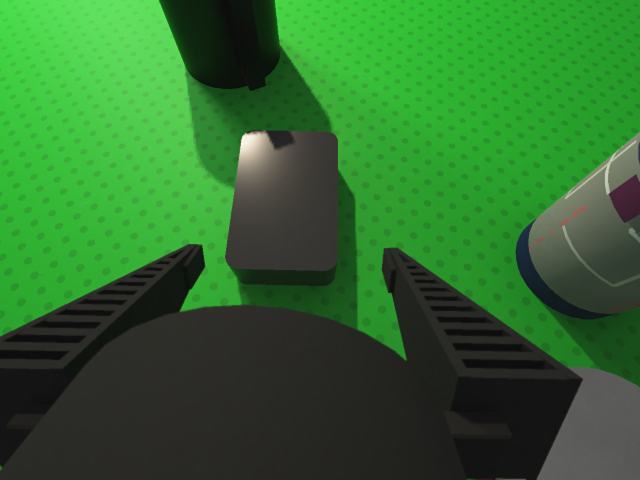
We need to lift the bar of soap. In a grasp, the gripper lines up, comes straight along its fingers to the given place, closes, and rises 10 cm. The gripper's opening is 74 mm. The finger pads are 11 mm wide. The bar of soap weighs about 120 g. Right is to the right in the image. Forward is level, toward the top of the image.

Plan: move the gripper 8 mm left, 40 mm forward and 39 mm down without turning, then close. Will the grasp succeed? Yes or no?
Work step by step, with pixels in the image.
Open fingertips: (220, 215) and (351, 217)
Their height above the table: 28 mm
Way in: clear.
The fingers overlap it by 5 mm from their tips.
Width at the pads: 59 mm
Once gripped, the pads press on it head-on.
Weight: about 120 g
Center of mass: (287, 205)
The pads can hold that.
Answer: Yes

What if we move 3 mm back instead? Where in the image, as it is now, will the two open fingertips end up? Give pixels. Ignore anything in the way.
(203, 262) and (383, 265)

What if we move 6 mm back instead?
(202, 267) and (383, 271)

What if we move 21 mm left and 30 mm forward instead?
(166, 192) and (331, 195)

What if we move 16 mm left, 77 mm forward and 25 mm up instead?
(174, 72) and (342, 74)

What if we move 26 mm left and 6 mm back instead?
(138, 269) and (320, 273)

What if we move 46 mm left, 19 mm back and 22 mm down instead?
(111, 312) and (276, 315)
